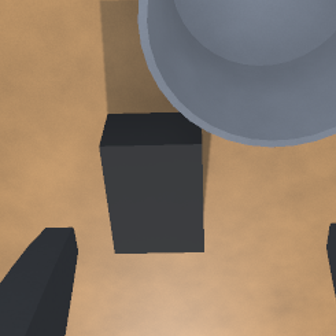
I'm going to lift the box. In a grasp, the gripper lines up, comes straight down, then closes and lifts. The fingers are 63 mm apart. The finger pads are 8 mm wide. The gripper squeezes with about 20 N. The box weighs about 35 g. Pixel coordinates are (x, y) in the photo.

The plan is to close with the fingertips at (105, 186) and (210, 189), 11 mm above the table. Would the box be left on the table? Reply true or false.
false
